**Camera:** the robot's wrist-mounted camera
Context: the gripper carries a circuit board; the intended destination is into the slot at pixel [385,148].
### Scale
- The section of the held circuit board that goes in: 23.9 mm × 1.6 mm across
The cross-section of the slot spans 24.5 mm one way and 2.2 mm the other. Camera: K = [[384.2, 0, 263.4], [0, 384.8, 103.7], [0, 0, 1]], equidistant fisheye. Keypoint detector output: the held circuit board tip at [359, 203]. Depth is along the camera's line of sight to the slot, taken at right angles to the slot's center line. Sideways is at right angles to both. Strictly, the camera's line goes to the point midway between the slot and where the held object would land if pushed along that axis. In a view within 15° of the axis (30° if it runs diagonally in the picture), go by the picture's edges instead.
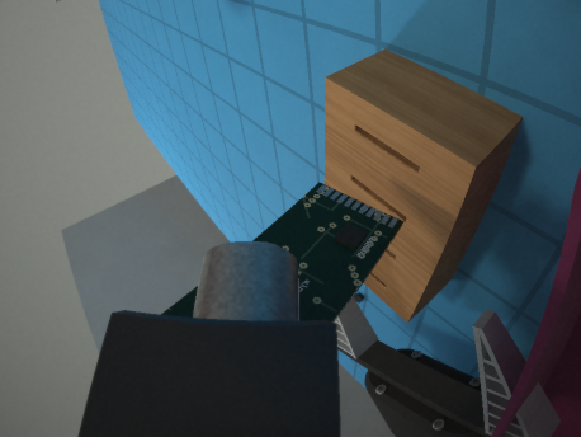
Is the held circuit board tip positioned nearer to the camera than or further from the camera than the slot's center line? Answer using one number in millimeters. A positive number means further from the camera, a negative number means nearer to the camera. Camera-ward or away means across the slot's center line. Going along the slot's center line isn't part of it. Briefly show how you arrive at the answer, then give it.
Tip at [359, 203], slot at [385, 148]
Gap along the axis ≈ 19.7 mm
Pushed straight in, it lands at [410, 165]
Its miss has a component of 10.2 px nearer to the camera
Scale that way ≈ 2.22 px/mm
Offset = 10.2 / 2.22 = 4.6 mm
So: -4.6
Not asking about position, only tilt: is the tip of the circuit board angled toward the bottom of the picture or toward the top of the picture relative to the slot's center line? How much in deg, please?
up, 9 degrees
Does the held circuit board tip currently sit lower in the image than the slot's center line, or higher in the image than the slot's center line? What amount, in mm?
lower, 8.2 mm
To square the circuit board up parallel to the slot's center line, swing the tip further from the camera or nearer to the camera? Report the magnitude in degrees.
nearer, 18 degrees
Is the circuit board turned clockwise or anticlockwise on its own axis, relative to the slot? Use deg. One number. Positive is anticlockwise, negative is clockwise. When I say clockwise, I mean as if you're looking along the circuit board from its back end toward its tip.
0
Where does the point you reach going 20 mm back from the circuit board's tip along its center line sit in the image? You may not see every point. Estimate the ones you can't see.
[316, 251]
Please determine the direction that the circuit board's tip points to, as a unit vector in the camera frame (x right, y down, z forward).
[0.63, -0.33, 0.71]
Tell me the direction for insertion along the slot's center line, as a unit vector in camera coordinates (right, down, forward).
[0.82, -0.38, 0.42]
